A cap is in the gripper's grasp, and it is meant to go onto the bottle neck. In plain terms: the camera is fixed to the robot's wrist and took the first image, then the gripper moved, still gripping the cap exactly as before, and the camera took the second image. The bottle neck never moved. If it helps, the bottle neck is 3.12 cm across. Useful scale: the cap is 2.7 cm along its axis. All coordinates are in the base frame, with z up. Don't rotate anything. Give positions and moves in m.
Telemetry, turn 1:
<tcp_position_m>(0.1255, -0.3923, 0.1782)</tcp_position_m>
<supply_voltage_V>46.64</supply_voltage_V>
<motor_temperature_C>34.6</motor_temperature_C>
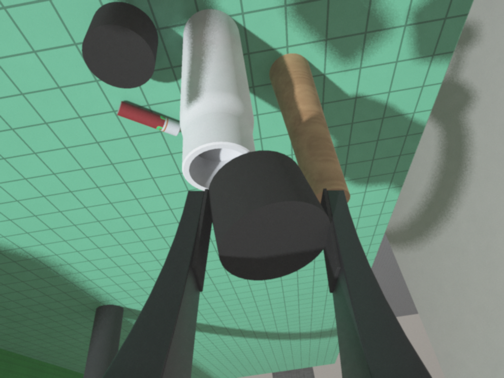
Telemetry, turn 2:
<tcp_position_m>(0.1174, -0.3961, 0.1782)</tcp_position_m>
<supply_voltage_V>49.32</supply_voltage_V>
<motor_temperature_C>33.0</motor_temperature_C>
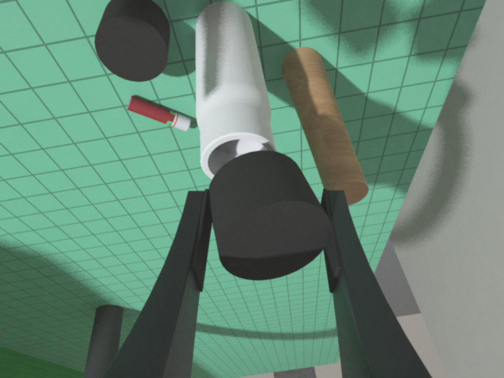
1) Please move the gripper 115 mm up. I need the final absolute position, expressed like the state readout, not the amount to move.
(0.1174, -0.3961, 0.2932)

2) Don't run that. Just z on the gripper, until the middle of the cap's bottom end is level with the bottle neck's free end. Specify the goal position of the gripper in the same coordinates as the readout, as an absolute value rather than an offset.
(0.1174, -0.3961, 0.1639)

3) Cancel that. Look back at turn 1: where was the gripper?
(0.1255, -0.3923, 0.1782)

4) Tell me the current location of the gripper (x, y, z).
(0.1174, -0.3961, 0.1782)
